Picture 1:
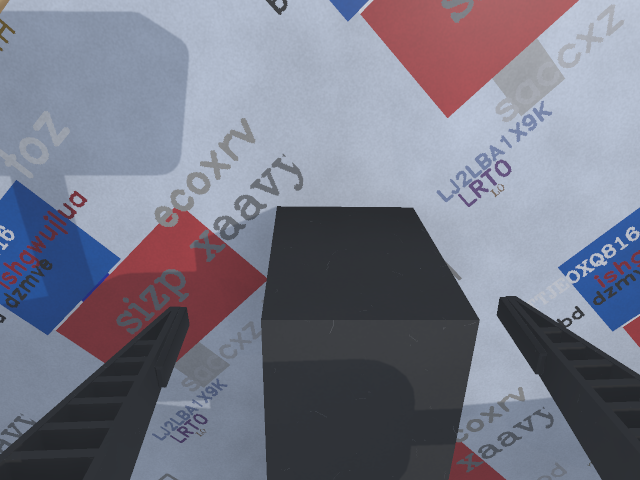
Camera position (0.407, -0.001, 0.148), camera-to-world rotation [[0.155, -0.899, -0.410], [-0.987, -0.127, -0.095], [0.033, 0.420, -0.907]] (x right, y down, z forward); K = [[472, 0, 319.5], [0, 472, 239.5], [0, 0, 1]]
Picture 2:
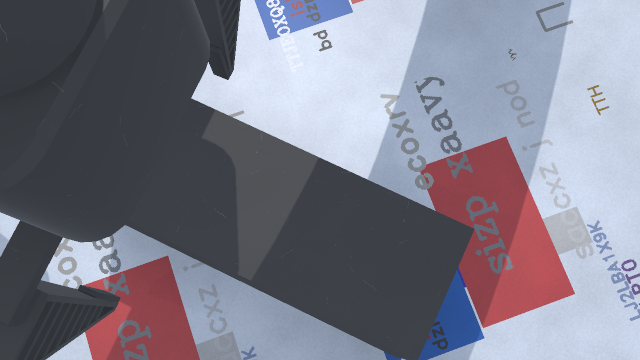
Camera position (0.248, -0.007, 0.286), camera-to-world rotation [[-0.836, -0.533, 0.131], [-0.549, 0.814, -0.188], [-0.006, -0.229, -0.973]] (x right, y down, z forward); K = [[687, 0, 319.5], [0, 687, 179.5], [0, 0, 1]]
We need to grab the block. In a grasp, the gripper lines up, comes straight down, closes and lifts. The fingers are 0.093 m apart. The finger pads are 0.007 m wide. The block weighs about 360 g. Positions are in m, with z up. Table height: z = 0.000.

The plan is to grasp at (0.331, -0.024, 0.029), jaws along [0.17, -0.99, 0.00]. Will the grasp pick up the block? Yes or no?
Yes
